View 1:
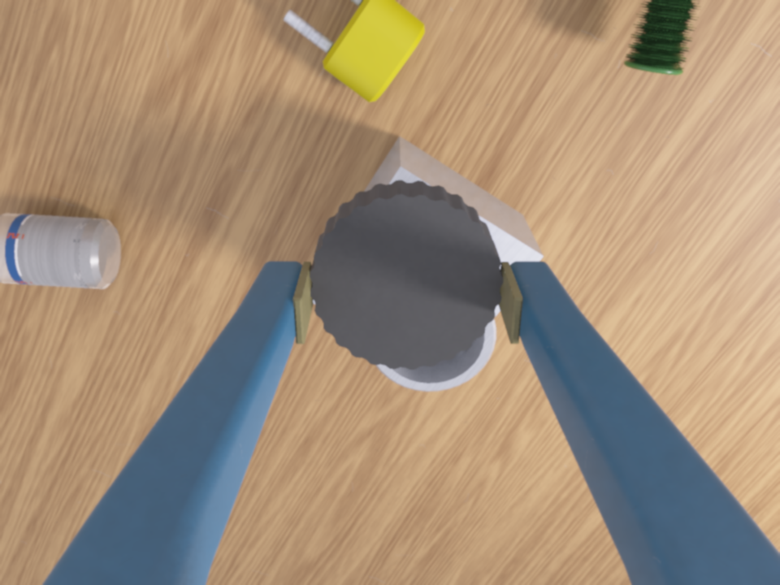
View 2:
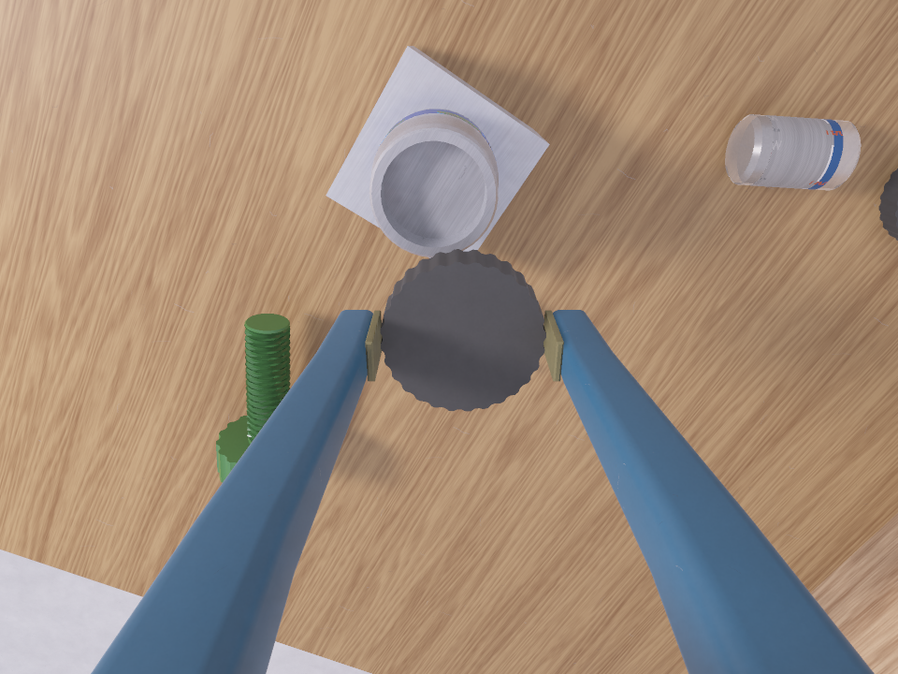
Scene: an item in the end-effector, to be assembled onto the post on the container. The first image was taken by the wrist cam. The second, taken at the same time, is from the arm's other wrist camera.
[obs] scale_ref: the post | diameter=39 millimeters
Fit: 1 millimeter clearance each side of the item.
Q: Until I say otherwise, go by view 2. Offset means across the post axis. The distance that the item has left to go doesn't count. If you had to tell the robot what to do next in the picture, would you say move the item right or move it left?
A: I'd say move it left.
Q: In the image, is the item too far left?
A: No
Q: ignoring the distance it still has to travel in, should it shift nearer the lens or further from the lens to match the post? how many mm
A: nearer the lens, 32.4 mm
